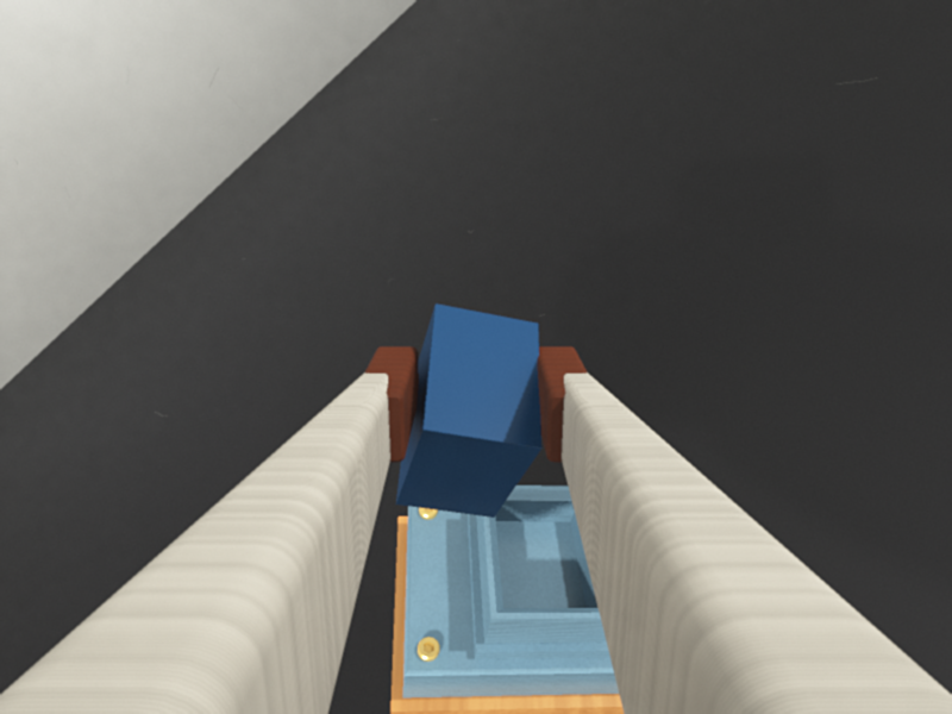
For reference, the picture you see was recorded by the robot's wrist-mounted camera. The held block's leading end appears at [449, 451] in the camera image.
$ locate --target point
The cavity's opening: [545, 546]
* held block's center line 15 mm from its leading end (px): [467, 412]
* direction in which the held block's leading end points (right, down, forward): [-0.24, 0.58, 0.78]
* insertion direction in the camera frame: [-0.11, 0.72, 0.68]

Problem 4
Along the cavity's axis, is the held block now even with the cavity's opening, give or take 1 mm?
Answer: no
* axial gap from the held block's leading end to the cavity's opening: 38.0 mm
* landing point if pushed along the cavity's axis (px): [437, 550]

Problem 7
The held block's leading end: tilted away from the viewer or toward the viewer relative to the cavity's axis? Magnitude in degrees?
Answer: 8° away

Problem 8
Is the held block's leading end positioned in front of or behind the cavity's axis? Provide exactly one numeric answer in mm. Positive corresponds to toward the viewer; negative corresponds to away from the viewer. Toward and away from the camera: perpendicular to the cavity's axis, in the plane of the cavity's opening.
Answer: 8.4

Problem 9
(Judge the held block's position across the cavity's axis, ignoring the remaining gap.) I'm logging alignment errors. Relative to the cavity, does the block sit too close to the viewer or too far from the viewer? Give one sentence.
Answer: It sits too close to the viewer.

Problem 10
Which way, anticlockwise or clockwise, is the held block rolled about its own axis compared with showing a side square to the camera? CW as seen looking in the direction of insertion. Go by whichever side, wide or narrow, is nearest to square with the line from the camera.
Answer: anticlockwise

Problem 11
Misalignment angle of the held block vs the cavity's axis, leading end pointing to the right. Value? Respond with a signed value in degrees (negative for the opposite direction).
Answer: -10

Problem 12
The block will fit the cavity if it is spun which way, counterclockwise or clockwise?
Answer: counterclockwise
